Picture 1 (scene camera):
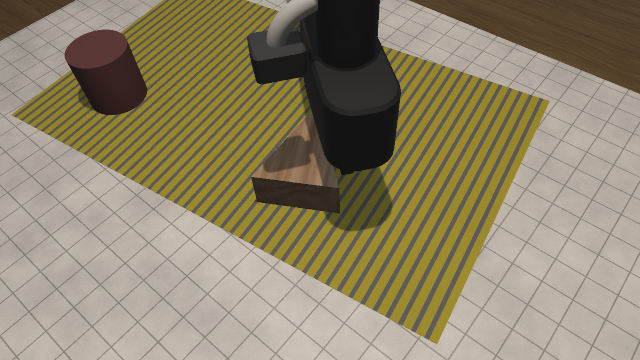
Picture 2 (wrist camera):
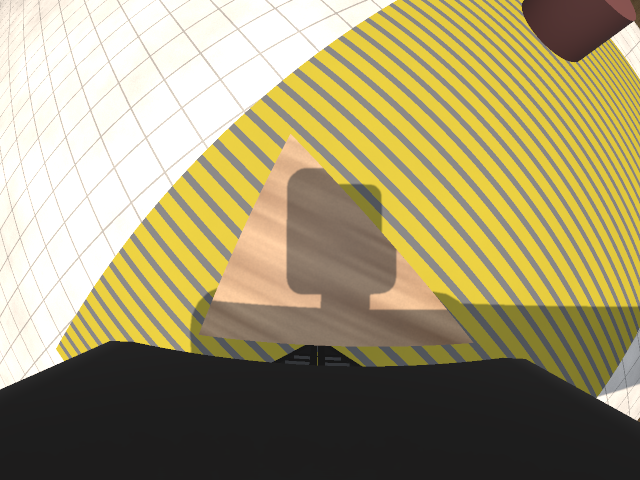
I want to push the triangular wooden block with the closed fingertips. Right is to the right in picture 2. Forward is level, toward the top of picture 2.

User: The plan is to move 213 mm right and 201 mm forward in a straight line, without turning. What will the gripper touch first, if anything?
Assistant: The triangular wooden block
